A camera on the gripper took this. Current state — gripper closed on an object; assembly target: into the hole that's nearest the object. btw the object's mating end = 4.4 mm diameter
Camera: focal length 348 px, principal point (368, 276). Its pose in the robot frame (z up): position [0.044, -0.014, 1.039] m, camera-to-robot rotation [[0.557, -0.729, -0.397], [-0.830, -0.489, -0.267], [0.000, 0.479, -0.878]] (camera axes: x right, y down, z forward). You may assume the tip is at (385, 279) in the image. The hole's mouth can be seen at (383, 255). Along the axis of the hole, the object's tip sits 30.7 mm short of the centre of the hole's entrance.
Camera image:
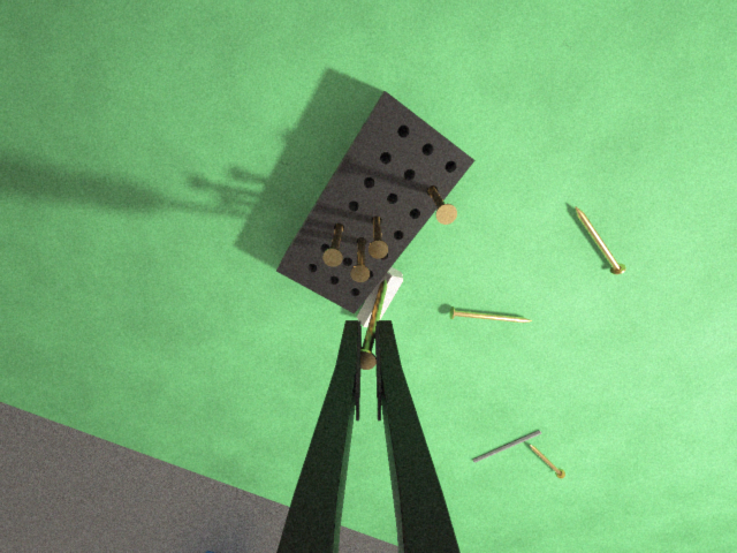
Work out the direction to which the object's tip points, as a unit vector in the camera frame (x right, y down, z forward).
[0.17, -0.49, 0.85]
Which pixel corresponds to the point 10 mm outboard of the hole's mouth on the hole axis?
(383, 262)
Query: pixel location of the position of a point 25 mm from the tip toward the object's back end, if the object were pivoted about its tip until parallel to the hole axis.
(387, 305)
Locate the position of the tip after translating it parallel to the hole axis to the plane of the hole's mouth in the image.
(383, 255)
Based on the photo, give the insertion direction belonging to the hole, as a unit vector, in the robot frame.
[0.00, 0.00, -1.00]
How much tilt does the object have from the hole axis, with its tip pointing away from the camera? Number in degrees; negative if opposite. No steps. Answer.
0
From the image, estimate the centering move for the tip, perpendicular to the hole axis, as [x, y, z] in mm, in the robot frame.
[0.1, -0.1, 0.0]
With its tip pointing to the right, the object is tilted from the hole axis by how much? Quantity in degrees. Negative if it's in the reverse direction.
10
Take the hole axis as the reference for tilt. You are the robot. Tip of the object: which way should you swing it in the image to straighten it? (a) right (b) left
b
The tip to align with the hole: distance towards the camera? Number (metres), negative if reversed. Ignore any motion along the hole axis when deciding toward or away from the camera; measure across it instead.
0.0000
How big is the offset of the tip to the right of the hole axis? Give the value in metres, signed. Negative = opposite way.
-0.0001
